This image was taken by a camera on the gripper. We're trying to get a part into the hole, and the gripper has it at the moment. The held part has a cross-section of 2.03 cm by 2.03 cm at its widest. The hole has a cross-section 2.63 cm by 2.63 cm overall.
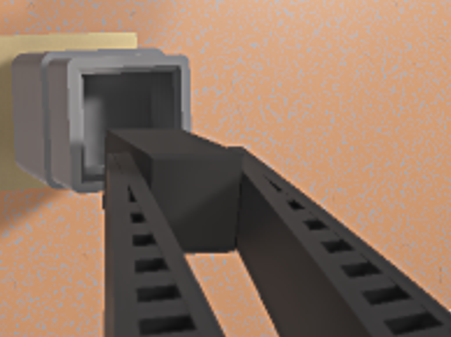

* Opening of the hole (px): [132, 122]
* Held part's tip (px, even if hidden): [141, 168]
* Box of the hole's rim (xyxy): [83, 70, 177, 176]
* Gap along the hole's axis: 5.8 mm
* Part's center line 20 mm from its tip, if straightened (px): [177, 180]
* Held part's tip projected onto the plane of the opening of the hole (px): [133, 164]

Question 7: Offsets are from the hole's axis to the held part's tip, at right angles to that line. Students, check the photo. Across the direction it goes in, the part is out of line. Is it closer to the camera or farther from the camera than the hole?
Farther

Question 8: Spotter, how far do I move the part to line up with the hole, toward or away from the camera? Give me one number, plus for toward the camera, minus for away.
+3.3 mm

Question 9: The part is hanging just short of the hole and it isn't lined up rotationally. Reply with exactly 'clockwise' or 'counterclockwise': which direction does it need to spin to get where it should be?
counterclockwise

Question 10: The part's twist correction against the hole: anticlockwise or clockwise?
The twist correction is anticlockwise.

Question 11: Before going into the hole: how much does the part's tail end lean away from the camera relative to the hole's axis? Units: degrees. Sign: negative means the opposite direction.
-9

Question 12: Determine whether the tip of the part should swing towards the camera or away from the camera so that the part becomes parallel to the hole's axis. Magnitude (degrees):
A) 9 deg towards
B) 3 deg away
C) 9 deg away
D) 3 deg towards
A

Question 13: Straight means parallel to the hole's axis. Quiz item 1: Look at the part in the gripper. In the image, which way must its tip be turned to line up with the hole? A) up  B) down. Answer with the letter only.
B

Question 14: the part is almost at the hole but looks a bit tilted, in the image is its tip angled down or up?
its tip is angled up.
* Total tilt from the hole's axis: 10 deg
